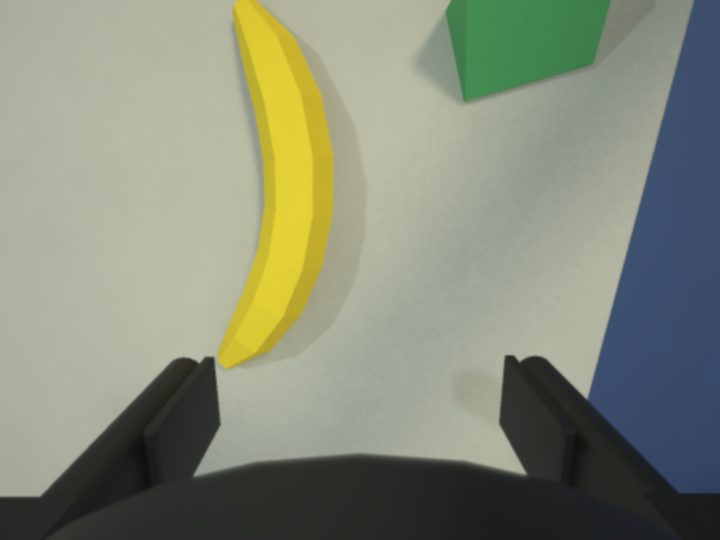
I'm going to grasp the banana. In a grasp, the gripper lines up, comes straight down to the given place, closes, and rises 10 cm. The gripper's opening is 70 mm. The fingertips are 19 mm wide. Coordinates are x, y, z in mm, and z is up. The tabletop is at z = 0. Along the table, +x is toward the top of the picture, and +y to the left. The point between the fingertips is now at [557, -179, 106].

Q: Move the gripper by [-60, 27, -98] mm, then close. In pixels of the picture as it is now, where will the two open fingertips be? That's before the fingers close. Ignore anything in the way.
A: [238, 397] and [375, 396]

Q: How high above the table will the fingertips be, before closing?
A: 8 mm

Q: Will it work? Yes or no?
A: No

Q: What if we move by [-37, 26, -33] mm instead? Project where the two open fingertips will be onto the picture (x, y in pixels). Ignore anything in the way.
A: [182, 439] and [385, 438]

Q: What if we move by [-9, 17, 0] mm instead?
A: [155, 422] and [432, 421]

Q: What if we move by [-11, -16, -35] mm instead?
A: [301, 366] and [509, 365]

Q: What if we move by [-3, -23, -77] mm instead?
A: [330, 305] and [493, 304]

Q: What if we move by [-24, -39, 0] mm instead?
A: [373, 472] and [641, 471]

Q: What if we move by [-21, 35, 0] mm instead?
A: [88, 464] and [358, 462]

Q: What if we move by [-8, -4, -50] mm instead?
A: [277, 338] and [466, 337]

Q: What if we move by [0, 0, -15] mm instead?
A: [235, 362] and [483, 361]
